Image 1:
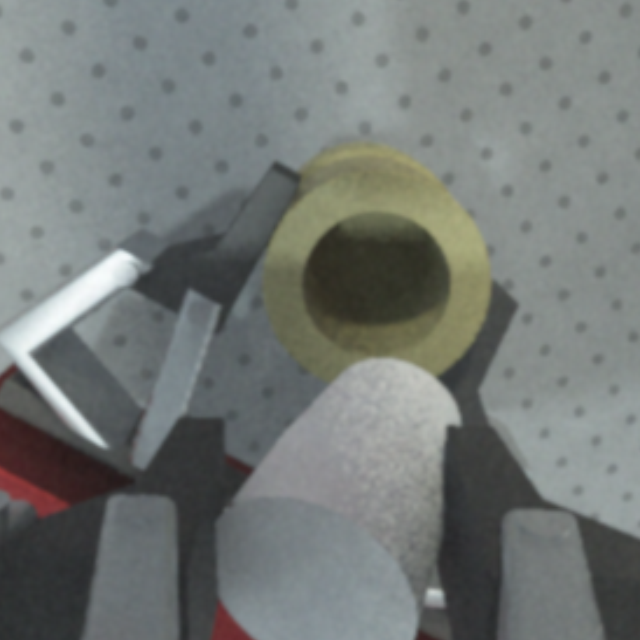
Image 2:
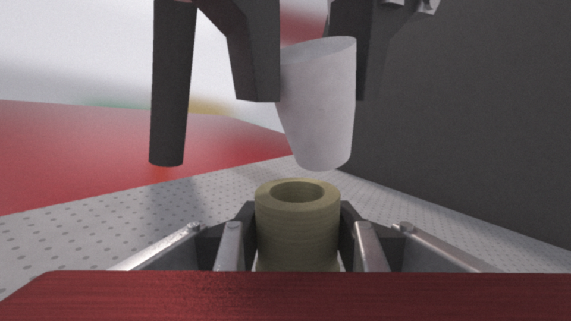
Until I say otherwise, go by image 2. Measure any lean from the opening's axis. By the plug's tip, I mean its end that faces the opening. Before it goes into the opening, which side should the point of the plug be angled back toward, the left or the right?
It should be angled back toward the left.
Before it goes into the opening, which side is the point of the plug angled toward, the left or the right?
It's angled toward the right.
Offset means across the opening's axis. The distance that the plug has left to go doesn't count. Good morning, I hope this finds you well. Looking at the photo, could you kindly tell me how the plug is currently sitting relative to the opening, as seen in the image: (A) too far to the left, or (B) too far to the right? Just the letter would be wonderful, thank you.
B
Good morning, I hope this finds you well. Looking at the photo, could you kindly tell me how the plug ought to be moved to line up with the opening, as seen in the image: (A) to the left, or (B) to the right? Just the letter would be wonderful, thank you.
A
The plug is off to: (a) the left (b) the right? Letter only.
b
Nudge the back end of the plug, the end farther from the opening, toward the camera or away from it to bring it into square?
Away from it
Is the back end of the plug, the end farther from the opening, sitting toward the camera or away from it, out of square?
Toward the camera
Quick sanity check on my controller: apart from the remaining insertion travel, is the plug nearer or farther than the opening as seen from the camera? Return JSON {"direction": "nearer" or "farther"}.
{"direction": "nearer"}
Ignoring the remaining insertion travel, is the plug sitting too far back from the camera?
No.
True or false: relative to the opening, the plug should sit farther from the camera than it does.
True
